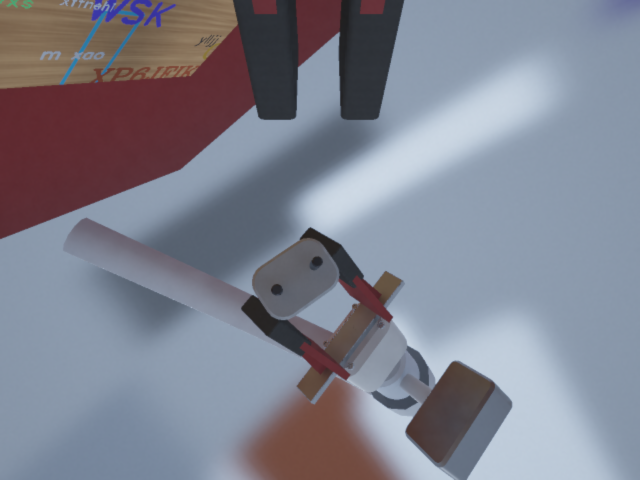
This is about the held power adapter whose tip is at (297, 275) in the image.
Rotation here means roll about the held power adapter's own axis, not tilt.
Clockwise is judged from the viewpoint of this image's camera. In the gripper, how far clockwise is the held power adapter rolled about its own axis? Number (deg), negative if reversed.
16
